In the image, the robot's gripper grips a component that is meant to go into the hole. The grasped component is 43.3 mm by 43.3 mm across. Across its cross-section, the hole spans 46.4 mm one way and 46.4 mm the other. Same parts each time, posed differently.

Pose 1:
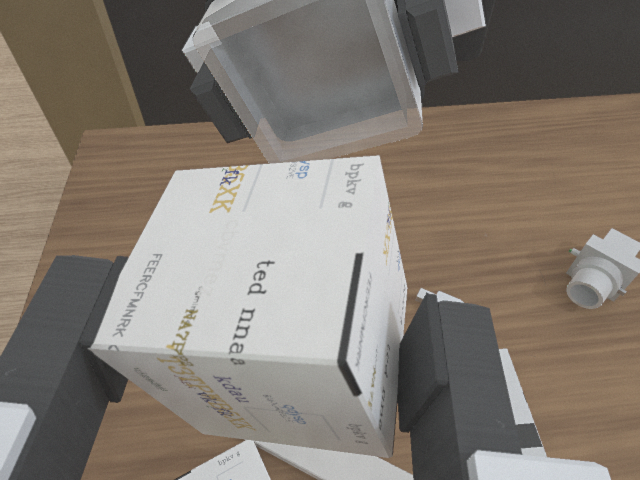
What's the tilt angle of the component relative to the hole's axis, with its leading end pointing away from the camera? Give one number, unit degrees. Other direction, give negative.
-3
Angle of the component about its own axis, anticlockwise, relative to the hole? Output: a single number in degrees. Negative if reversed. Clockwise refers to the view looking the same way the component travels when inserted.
-9
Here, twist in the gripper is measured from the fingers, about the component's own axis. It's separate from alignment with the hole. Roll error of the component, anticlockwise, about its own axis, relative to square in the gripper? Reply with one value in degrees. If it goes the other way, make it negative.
22
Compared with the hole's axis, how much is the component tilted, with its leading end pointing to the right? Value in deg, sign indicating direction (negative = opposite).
5
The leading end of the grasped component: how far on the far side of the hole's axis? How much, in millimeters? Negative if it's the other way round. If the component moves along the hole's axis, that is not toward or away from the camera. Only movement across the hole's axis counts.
1.2
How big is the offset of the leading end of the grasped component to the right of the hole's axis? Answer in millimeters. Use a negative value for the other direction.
3.7
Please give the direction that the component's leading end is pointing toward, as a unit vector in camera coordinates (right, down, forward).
[0.18, -0.78, 0.60]

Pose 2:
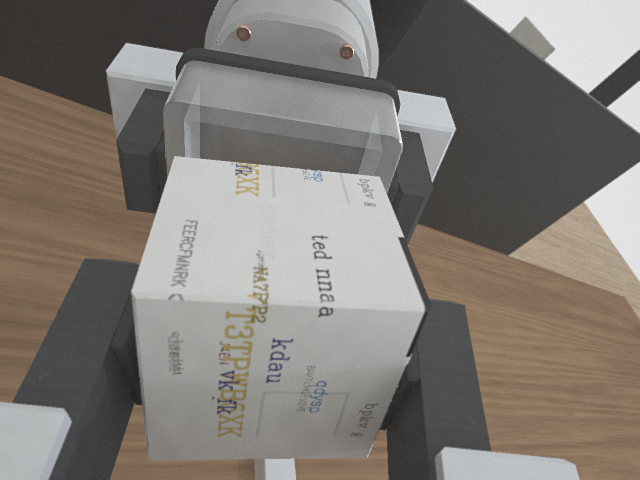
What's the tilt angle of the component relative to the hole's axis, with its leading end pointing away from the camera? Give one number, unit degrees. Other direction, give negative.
9
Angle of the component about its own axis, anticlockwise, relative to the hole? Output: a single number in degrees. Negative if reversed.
0
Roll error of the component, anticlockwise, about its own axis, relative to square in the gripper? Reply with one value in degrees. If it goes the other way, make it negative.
-1
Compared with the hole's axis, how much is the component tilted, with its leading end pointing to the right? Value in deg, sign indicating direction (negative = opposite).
-5
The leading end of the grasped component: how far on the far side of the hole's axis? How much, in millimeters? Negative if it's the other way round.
-2.7
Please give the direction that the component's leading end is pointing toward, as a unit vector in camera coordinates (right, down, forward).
[-0.10, -0.60, 0.79]

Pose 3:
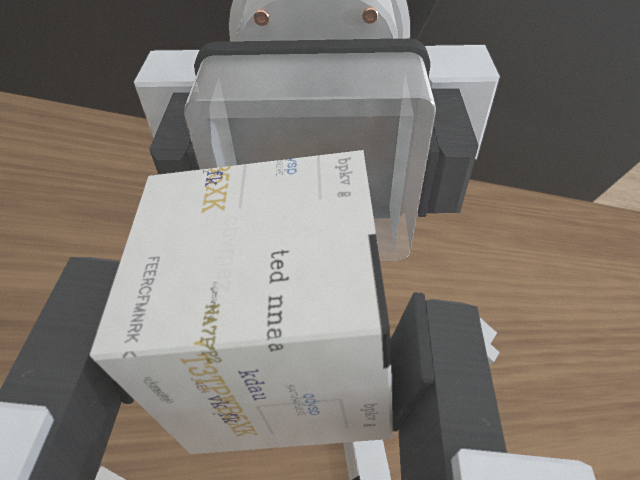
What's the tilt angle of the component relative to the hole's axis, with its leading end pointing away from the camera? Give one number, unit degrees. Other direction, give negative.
0
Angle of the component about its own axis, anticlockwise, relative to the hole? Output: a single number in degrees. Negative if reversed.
6
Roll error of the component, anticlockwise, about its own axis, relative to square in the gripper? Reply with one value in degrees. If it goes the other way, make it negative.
15
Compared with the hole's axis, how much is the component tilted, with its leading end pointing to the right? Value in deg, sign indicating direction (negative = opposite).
-3
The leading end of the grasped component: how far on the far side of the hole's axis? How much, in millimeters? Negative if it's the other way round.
-1.3
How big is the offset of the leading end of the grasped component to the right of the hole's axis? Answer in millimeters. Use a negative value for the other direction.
-8.4
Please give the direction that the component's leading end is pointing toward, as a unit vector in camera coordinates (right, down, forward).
[-0.03, -0.74, 0.67]

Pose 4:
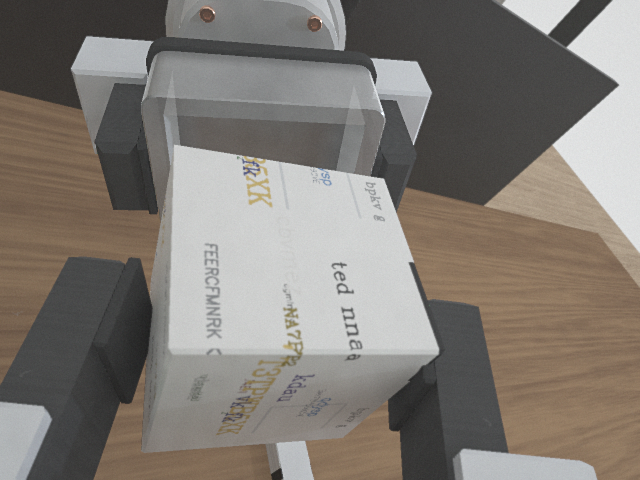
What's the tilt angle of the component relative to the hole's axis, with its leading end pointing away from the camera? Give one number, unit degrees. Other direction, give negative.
-3
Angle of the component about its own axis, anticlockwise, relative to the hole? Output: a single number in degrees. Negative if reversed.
-13
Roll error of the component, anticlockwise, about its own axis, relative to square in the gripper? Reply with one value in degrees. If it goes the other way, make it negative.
-13
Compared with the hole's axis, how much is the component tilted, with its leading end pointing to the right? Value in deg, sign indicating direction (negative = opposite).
-4
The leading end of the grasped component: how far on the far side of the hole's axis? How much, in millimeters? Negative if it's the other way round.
-6.4
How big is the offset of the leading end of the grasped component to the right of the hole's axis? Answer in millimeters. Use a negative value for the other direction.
-1.3
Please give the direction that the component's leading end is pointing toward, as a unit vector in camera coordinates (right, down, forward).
[-0.17, -0.78, 0.60]

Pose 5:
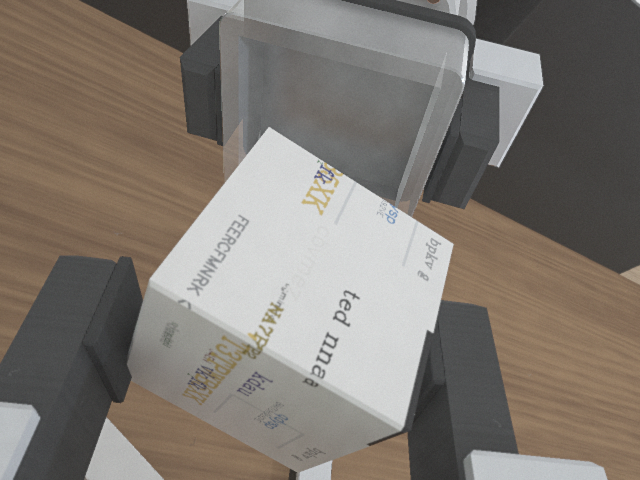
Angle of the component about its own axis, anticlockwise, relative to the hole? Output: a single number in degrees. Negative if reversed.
-18
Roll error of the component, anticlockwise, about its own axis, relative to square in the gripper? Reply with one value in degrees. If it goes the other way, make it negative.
-18
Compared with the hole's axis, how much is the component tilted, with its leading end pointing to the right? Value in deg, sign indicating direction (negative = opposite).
5
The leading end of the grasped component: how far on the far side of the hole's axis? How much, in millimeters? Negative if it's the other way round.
6.2
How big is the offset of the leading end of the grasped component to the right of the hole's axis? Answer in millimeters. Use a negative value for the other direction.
7.6
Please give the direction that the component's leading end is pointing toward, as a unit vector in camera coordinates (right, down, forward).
[0.34, -0.68, 0.65]
